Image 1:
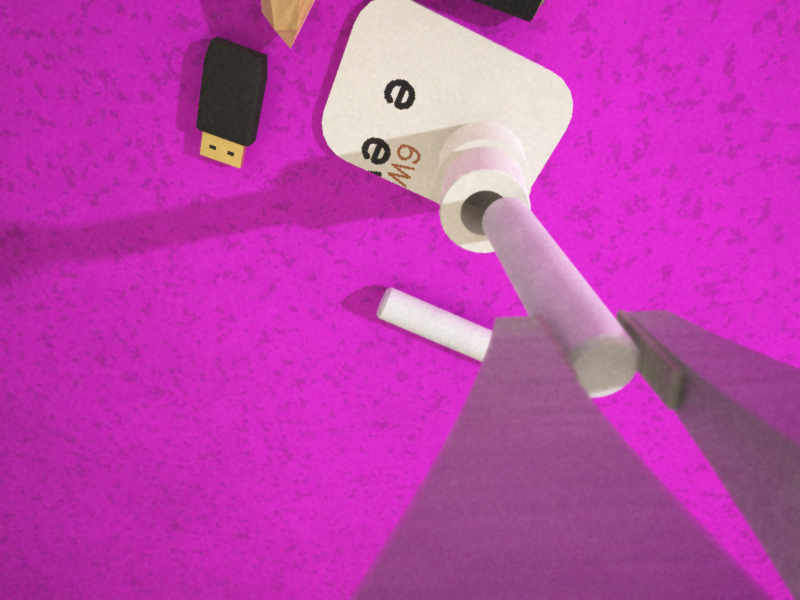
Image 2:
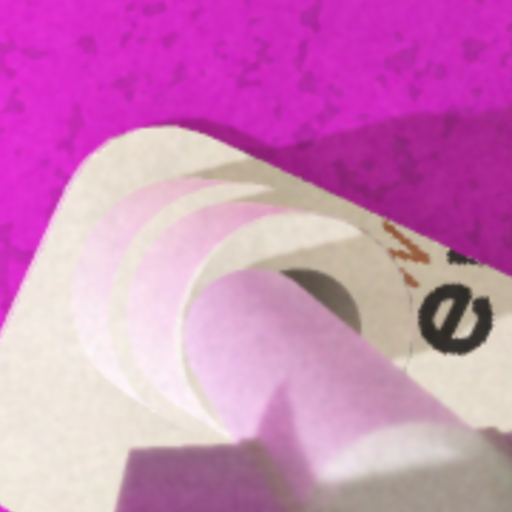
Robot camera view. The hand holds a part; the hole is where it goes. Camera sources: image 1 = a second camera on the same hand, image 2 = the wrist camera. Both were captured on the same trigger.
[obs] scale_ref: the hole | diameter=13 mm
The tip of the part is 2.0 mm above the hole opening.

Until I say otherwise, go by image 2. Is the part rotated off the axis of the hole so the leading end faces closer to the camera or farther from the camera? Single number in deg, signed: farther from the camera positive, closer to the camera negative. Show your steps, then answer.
Leading end at (250, 332)
50 mm back along its center line: (360, 465)
If it were straight, that would be at (498, 430)
The difference has a component of 107.3 px closer to the camera
At about 14.48 px/mm, that's 107.3 / 14.48 = 7.4 mm
Its back end leans asin(7.4 / 50) = 9° that way, so its leading end points farther from the camera
So: 9
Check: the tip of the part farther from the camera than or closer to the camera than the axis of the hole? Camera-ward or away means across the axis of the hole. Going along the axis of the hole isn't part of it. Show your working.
Image 2: leading end at (250, 332), hole at (297, 334)
Image 1: leading end at (505, 218), hole at (484, 213)
Let g be the gap along the axis, d the offset away from image 2's camera, and s the offset downward in image 2
s ≈ 1.5 mm
In image 2 it looks -4.1 mm out along the axis: 0.36 g + 0.93 d - 0.01 s = -4.1
In image 1 it looks 1.9 mm out along the axis: 0.4 g - 0.44 d - 0.81 s = 1.9
Solving: g = 2.1 mm, d = -5.2 mm
So: closer
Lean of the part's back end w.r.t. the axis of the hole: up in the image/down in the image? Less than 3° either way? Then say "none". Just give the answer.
down
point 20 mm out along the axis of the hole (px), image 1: (486, 247)
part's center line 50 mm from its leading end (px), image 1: (569, 318)
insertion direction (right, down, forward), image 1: [0.10, -0.54, 0.84]
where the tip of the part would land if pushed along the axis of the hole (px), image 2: (243, 330)
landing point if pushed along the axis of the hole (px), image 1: (504, 215)
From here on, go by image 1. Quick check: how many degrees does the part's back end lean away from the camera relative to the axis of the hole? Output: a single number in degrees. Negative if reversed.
-1
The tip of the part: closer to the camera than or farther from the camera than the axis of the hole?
farther
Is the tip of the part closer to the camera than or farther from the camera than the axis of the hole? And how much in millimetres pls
farther, 1.4 mm
